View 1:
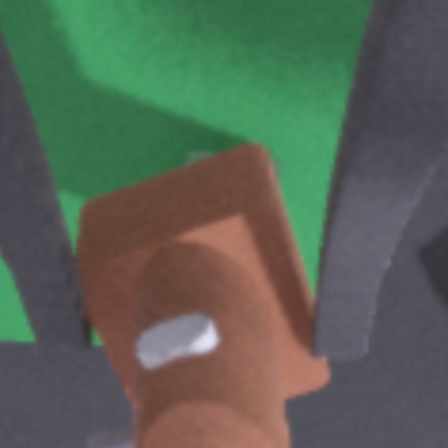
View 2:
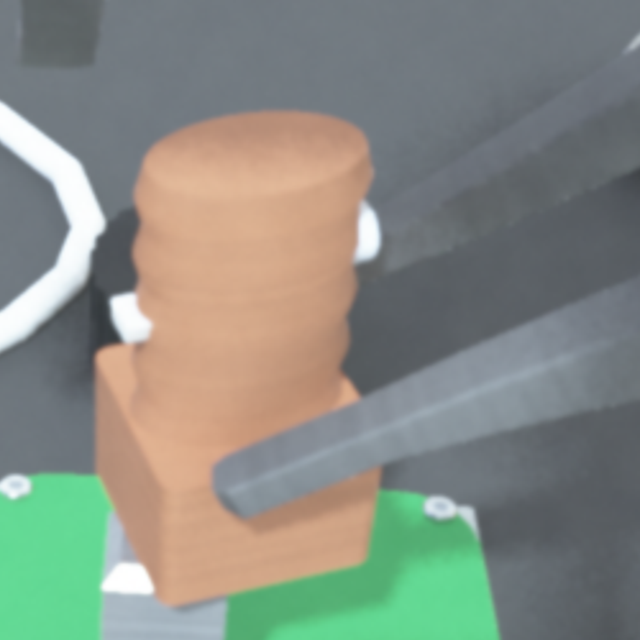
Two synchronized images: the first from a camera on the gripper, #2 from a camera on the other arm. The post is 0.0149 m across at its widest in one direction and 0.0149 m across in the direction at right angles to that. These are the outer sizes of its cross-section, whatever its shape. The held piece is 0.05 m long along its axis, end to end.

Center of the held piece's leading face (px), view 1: (201, 260)
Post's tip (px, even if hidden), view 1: (224, 301)
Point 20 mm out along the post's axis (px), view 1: (217, 377)
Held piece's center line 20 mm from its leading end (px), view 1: (207, 338)
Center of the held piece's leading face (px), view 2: (226, 512)
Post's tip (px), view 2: (167, 539)
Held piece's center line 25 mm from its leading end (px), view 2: (239, 351)
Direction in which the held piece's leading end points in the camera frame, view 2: [0.05, 0.72, 0.69]
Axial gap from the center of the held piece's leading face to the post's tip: 2 mm
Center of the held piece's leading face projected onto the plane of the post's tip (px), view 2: (225, 526)
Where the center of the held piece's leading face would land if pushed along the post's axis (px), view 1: (202, 253)

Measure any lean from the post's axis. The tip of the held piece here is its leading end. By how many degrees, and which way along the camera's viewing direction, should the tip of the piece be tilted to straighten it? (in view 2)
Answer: 5° toward the camera

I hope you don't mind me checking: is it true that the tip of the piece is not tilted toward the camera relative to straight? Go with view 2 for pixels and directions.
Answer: Yes

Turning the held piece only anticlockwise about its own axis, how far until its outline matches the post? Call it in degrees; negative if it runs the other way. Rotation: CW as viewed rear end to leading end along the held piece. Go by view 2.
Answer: -21

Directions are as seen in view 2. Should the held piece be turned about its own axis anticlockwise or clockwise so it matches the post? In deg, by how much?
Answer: 21° clockwise

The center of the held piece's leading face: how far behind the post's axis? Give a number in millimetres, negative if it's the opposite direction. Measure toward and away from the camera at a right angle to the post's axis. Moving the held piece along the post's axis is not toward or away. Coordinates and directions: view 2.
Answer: 3

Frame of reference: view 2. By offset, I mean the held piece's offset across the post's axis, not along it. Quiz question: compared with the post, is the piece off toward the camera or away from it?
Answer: Away from it

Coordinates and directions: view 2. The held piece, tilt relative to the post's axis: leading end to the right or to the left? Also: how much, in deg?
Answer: 0°

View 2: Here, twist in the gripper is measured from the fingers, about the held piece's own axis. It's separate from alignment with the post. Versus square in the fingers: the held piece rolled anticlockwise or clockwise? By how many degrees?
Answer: 19° anticlockwise

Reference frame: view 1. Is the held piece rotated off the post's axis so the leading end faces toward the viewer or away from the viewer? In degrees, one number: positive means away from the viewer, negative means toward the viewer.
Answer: 0
